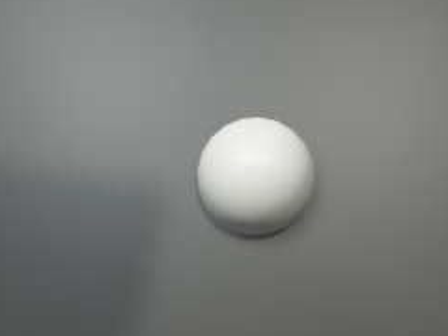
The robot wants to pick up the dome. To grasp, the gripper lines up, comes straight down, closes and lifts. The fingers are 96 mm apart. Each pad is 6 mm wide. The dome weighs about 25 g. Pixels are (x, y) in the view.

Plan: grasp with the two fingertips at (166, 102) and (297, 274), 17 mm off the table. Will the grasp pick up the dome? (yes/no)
no
